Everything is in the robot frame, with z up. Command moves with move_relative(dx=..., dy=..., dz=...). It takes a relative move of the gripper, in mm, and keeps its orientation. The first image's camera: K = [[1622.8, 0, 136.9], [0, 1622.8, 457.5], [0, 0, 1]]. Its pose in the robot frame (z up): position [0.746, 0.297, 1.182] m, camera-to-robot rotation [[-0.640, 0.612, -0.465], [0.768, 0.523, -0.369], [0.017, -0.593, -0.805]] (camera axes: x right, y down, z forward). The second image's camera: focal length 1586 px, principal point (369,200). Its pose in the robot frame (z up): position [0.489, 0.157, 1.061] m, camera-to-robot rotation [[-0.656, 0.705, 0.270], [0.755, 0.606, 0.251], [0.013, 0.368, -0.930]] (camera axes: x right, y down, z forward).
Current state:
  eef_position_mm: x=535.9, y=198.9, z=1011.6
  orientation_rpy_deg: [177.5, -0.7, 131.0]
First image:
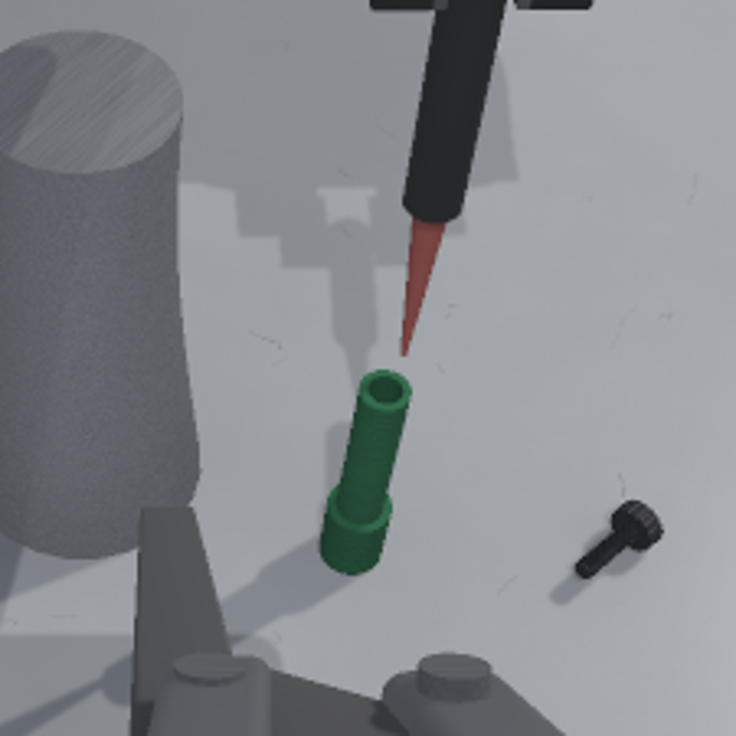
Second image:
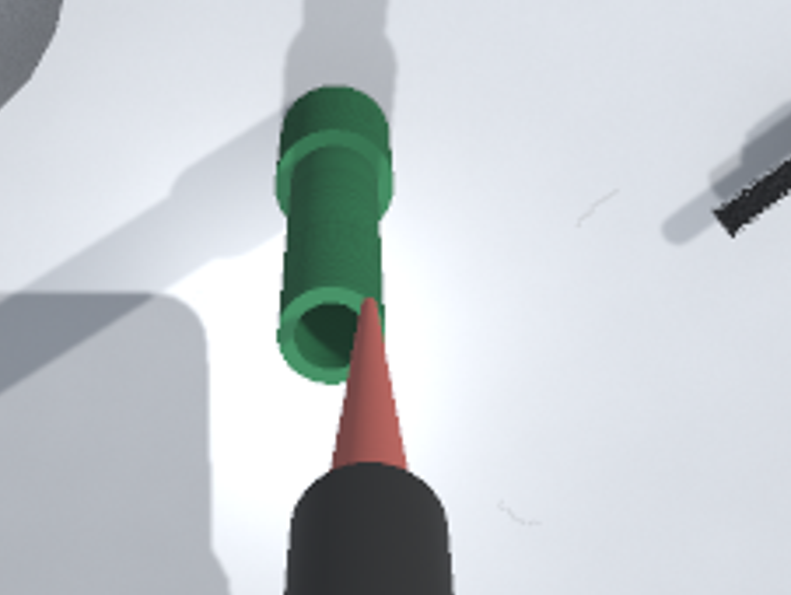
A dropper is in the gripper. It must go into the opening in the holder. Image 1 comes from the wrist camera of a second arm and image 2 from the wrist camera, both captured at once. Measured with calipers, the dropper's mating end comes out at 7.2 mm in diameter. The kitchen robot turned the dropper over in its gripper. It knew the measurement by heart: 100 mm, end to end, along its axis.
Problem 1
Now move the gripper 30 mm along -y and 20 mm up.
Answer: move_relative(dx=0.0, dy=-30.0, dz=20.0)
